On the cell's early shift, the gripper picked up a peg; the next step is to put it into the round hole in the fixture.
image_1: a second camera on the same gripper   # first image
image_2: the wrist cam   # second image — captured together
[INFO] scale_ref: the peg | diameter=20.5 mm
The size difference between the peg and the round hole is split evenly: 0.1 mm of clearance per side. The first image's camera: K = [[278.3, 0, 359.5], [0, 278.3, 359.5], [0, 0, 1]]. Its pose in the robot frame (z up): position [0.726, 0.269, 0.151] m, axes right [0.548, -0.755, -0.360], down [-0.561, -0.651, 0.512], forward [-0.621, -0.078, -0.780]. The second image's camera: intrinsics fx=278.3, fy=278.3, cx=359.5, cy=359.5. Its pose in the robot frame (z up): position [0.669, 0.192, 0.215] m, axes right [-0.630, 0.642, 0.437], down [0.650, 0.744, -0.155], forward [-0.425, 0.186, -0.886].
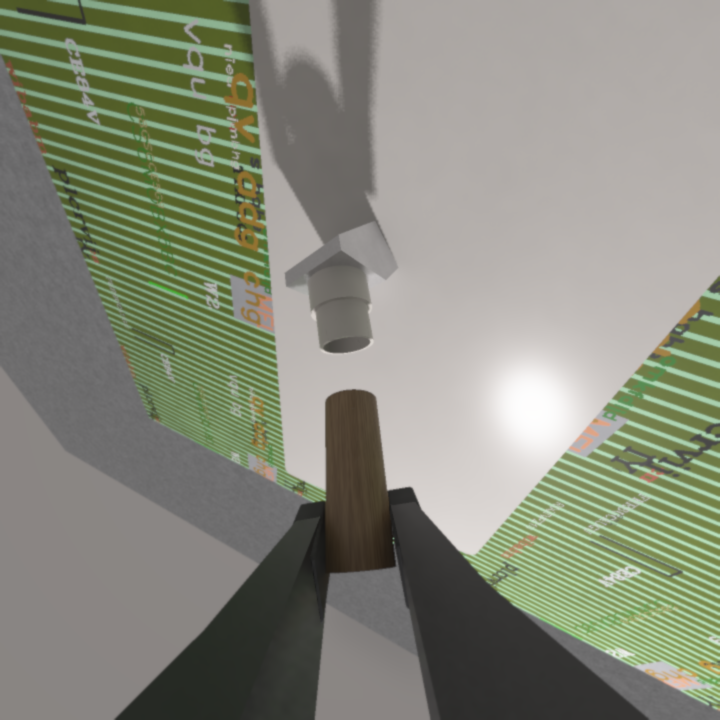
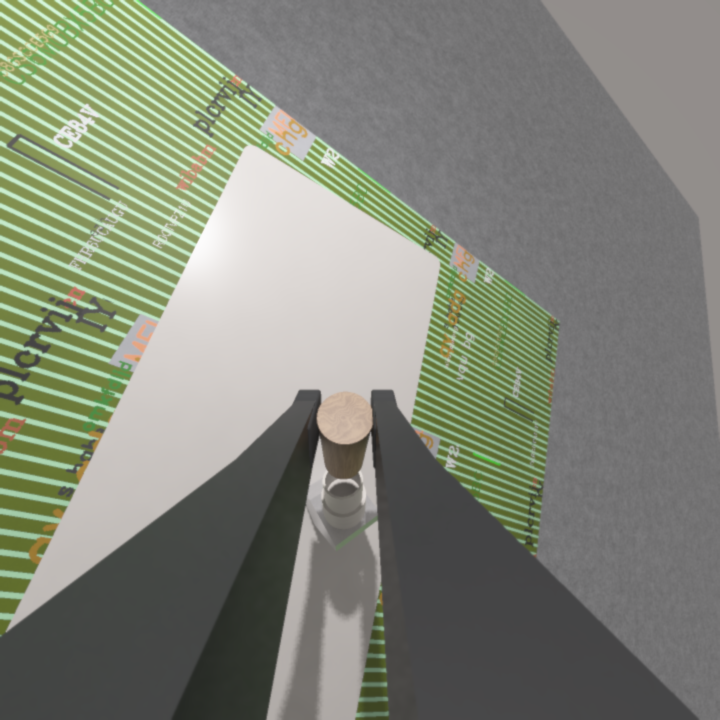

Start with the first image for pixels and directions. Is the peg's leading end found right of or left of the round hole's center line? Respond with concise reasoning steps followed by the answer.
Tip at (351, 401), round hole at (346, 345)
Gap along the axis ≈ 24.6 mm
Pushed straight in, it lands at (342, 343)
Its miss has a component of 4.1 px left
Scale that way ≈ 2.34 px/mm
Offset = 4.1 / 2.34 = 1.8 mm
=> left
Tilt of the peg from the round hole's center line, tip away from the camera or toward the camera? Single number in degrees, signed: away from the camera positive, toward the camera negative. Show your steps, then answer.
If it were straight, the peg would be seen about 83° from end-on
It's seen about 64° from end-on
Its back end leans 83 - 64 = 19° toward the camera, so its tip points away from the camera
=> 19
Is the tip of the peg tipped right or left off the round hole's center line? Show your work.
Tip at (351, 401)
50 mm back along its center line: (360, 554)
If it were straight, that would be at (371, 543)
The difference has a component of 11.6 px left
At about 3.11 px/mm, that's 11.6 / 3.11 = 3.7 mm
Its back end leans asin(3.7 / 50) = 4° that way, so its tip points right
=> right
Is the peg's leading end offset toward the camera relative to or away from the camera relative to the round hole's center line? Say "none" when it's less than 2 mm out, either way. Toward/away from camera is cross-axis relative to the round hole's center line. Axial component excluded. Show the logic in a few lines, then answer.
The first image: tip at (351, 401), round hole at (346, 345)
The second image: tip at (343, 458), round hole at (342, 479)
Let g be the gap along the axis, d the offset away from the first image's camera, and s the offset to the right in the first image
s ≈ -1.8 mm
In the first image it looks 22.2 mm out along the axis: 0.95 g + 0.32 d = 22.2
In the second image it looks 9.8 mm out along the axis: 0.52 g + 0.84 d + 0.13 s = 9.8
Solving: g = 24.4 mm, d = -3.2 mm
=> toward
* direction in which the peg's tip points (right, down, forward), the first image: [-0.07, -0.82, 0.57]
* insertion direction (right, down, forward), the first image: [-0.15, -0.95, 0.27]
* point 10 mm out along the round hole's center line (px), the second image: (342, 469)
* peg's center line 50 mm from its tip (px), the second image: (345, 420)
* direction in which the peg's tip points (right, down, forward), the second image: [-0.06, 0.58, 0.81]
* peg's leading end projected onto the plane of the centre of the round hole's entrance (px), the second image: (345, 485)
